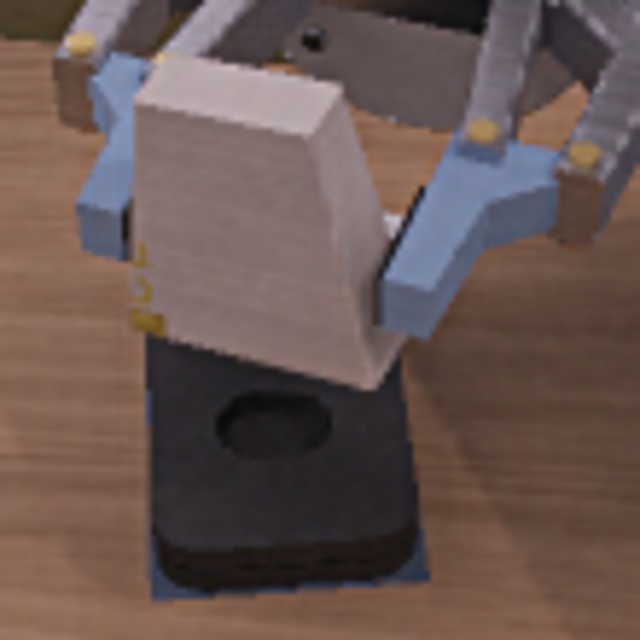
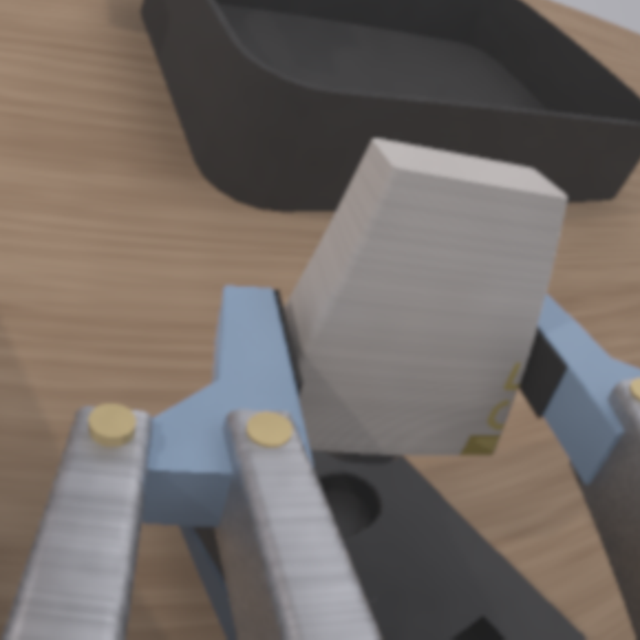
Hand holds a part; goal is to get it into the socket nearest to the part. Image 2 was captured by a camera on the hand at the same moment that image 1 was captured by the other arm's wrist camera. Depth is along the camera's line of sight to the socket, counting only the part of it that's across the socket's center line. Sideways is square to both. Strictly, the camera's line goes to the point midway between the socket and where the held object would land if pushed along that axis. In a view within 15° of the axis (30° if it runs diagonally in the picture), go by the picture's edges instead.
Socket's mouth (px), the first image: (274, 422)
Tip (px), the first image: (274, 345)
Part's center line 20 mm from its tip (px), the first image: (260, 248)
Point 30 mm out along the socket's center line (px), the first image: (265, 287)
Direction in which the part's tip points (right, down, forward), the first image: [0.13, 0.66, 0.73]
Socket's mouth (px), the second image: (334, 504)
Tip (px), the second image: (359, 439)
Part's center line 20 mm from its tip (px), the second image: (405, 345)
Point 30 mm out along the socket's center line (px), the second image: (387, 387)
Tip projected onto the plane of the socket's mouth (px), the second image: (329, 504)
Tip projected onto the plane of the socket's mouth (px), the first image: (279, 424)

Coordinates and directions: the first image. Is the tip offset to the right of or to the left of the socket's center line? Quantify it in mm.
0.8 mm right

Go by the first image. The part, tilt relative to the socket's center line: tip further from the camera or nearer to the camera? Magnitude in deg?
1 degree nearer

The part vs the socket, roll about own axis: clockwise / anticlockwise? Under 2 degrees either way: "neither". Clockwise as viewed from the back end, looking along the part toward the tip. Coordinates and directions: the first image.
Clockwise

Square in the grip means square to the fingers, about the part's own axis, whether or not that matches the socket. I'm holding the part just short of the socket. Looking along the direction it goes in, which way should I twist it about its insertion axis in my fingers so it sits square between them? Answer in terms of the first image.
Counterclockwise

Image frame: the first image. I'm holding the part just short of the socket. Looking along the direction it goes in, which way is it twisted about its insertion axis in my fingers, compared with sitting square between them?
Clockwise

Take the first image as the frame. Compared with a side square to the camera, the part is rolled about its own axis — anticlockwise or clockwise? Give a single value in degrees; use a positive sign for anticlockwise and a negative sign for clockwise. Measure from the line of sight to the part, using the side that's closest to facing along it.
-31

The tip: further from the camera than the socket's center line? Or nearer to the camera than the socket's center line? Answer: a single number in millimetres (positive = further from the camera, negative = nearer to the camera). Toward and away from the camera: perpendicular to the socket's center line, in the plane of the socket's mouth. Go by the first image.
-0.5

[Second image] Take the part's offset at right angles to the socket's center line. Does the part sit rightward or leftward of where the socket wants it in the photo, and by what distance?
Leftward, 0.9 mm
